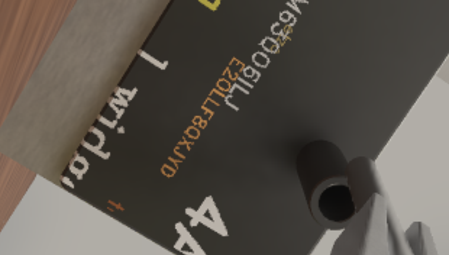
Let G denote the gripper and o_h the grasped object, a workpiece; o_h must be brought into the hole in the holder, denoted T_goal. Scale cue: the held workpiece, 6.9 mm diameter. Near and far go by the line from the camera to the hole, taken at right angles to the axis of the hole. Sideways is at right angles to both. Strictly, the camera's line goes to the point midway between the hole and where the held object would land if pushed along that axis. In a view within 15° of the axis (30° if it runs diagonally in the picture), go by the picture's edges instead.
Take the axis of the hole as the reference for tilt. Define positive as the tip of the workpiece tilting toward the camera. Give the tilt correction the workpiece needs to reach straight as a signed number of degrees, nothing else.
-2
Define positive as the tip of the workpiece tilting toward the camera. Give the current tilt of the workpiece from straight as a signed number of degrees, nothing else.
2
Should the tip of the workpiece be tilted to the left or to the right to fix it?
The tip should be tilted to the left.
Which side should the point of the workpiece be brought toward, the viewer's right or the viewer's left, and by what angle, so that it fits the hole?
The viewer's left, 3°
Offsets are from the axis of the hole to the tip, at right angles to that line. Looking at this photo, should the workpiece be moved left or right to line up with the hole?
It should be moved left.
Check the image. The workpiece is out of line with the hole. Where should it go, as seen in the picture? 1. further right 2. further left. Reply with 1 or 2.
2
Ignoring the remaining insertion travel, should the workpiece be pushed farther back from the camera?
Yes.
